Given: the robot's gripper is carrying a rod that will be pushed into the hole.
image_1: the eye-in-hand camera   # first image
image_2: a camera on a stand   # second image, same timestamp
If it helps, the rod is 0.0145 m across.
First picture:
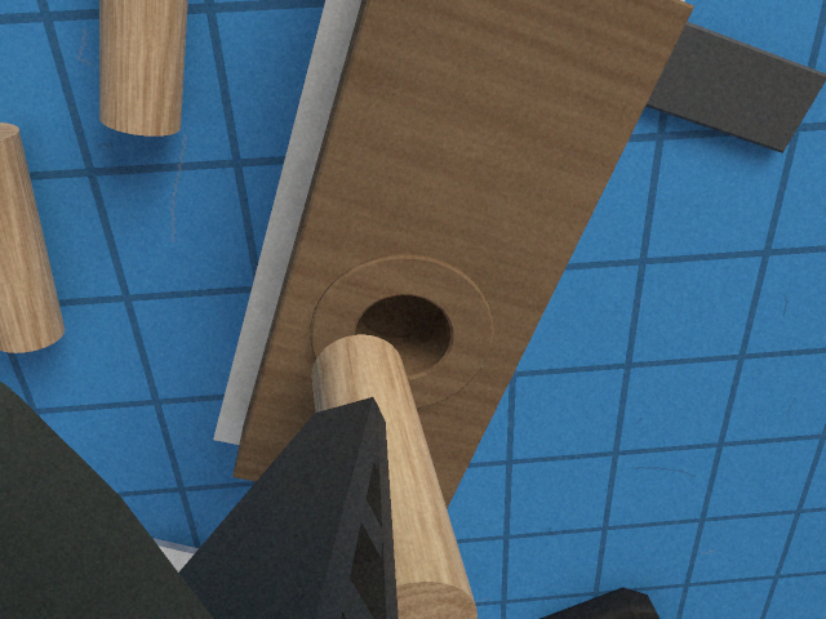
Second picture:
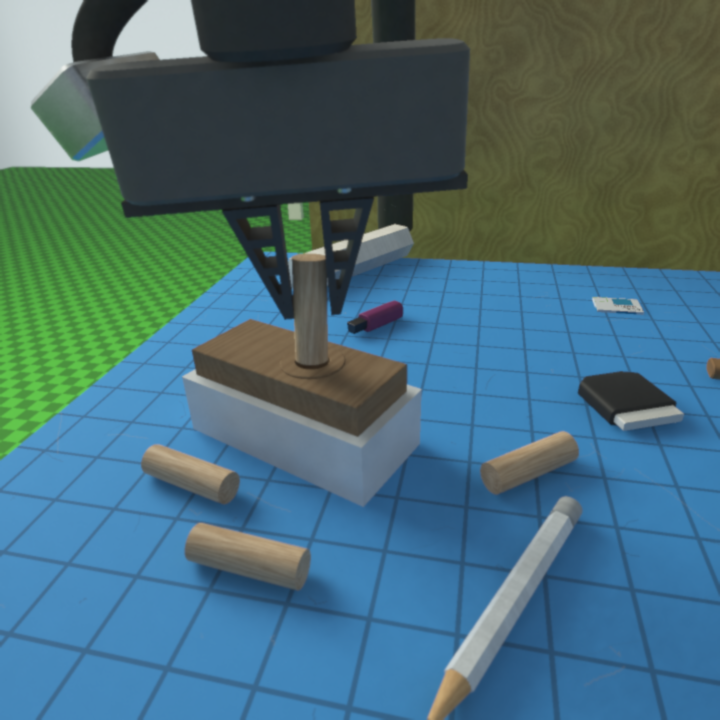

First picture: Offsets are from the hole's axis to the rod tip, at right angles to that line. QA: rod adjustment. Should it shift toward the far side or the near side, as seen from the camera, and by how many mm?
Near side, 2.4 mm
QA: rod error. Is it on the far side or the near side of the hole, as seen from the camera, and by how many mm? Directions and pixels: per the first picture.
Far side, 2.4 mm
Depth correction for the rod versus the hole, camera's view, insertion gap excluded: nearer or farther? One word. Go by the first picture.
nearer
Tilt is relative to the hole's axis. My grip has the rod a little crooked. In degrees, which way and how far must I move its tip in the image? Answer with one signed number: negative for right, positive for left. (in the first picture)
-6°
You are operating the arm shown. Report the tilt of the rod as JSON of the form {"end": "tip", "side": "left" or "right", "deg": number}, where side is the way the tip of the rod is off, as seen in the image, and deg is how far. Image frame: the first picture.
{"end": "tip", "side": "left", "deg": 6}
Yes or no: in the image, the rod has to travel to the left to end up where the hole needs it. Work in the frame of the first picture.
No
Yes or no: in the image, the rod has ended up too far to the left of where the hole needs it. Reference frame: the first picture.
Yes
